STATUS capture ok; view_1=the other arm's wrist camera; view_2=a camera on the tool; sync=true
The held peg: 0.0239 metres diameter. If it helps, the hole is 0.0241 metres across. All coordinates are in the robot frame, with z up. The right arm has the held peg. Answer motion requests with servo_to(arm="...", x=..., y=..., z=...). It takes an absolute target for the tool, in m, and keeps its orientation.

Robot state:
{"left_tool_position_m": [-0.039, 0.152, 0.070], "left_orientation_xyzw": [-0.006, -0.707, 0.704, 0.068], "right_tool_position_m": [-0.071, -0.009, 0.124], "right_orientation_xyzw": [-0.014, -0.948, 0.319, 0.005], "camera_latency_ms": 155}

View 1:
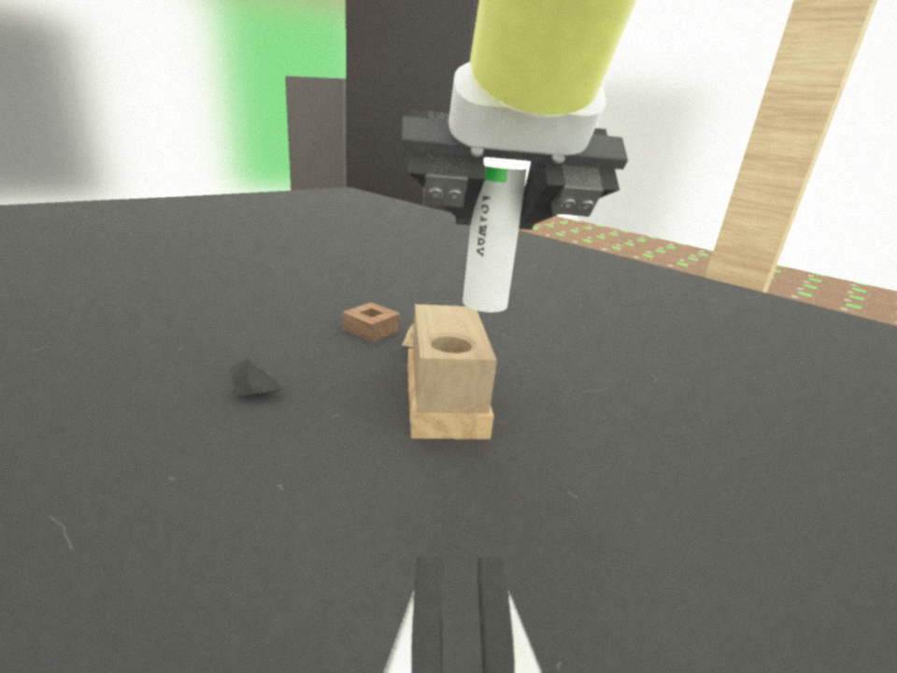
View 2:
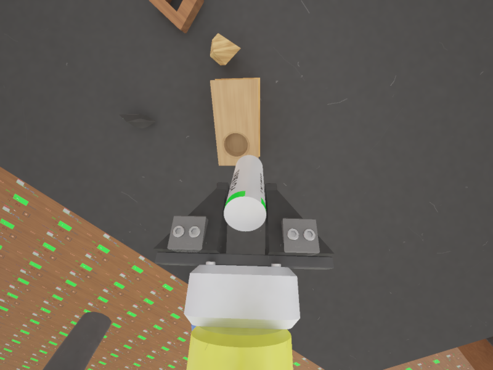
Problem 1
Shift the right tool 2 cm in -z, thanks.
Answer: servo_to(arm="right", x=-0.071, y=-0.009, z=0.104)
